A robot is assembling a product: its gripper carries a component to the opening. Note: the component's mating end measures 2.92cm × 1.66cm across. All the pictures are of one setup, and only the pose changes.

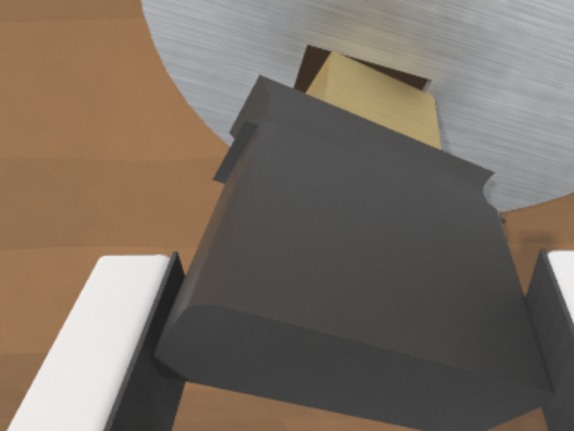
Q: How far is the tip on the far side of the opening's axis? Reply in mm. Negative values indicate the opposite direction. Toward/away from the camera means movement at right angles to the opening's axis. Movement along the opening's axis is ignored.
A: +0.8

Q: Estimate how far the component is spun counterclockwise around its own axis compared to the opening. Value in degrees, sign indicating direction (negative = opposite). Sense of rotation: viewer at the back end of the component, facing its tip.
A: -10.2

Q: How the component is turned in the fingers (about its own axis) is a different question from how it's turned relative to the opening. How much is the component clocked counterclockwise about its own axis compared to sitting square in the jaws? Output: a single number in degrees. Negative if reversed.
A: -28.4

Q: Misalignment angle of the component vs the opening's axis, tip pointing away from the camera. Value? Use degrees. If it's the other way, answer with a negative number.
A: 0.0

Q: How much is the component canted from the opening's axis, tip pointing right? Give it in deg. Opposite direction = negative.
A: 0.0

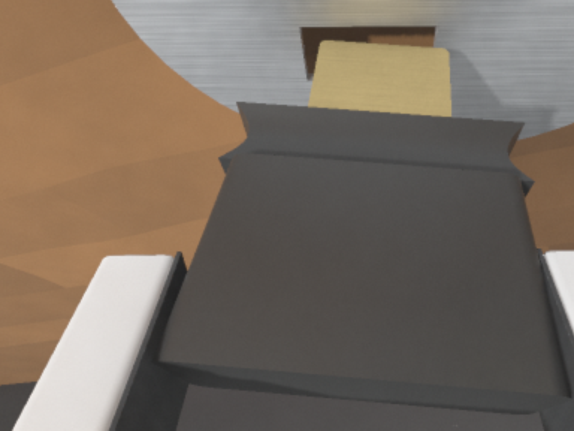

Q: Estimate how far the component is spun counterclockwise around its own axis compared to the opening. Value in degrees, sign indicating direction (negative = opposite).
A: -1.0

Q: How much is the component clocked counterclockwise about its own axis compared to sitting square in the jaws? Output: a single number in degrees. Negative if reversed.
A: -0.4

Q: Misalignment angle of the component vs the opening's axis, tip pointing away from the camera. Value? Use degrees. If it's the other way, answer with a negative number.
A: -0.1

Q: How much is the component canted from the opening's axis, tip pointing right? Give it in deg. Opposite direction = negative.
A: +5.1

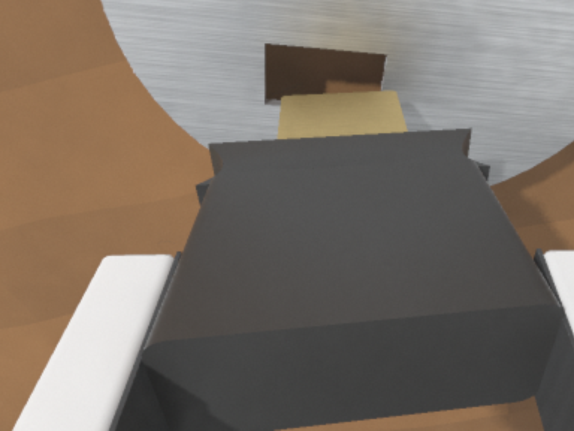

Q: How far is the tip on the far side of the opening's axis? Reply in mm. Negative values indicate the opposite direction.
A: +6.1

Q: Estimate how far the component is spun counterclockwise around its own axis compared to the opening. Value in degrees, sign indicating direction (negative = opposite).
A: +6.0

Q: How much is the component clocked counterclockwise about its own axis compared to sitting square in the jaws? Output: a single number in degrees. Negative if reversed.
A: +0.1

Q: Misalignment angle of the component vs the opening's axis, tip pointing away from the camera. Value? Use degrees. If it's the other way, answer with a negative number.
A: +3.2

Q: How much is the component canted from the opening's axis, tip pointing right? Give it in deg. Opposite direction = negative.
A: -4.7

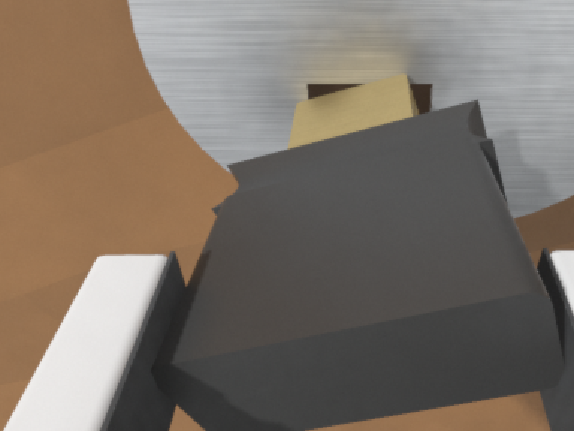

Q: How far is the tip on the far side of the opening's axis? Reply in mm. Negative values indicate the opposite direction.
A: -1.3

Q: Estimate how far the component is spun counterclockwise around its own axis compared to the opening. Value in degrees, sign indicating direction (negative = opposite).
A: +18.1

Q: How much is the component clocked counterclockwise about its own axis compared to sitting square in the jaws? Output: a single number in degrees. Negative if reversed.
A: +18.1

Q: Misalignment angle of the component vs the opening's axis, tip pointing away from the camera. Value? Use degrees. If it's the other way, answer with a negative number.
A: 0.0

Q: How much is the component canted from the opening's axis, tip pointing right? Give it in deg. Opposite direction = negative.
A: 0.0
